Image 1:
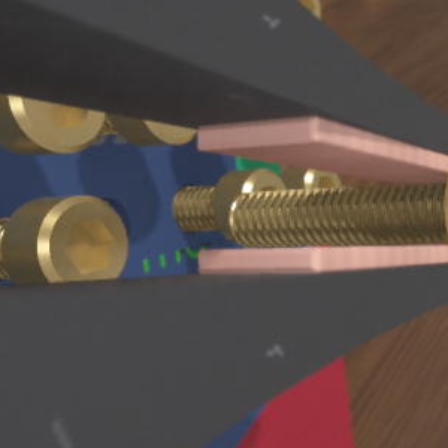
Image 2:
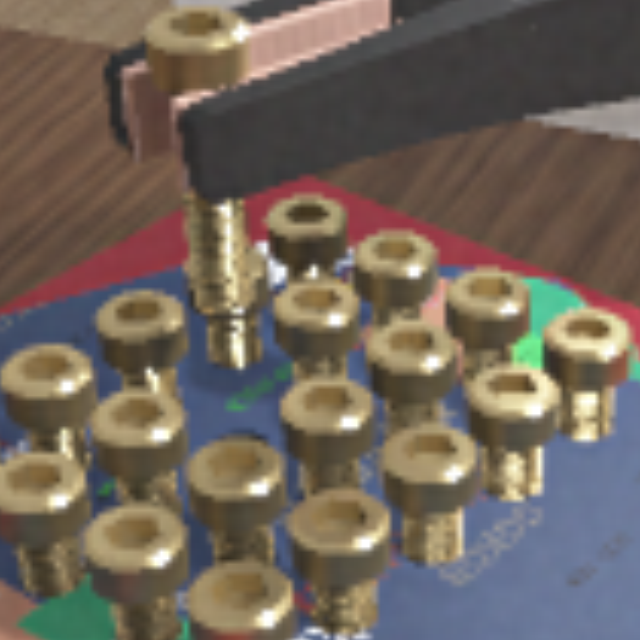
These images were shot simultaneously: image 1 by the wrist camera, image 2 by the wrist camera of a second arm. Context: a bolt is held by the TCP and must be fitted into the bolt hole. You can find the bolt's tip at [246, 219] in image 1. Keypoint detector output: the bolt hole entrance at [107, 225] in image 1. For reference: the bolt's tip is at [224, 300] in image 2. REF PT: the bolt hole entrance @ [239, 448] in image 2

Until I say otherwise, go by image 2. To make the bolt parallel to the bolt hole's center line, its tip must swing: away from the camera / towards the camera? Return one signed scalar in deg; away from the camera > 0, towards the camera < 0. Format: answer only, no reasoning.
0
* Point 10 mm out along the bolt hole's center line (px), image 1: [160, 223]
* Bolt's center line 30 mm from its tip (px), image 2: [202, 94]
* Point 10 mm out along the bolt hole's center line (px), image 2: [233, 391]
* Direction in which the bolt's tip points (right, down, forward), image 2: [-0.01, 0.77, 0.64]
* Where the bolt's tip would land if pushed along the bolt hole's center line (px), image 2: [239, 449]
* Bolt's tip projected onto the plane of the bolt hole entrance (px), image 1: [107, 225]
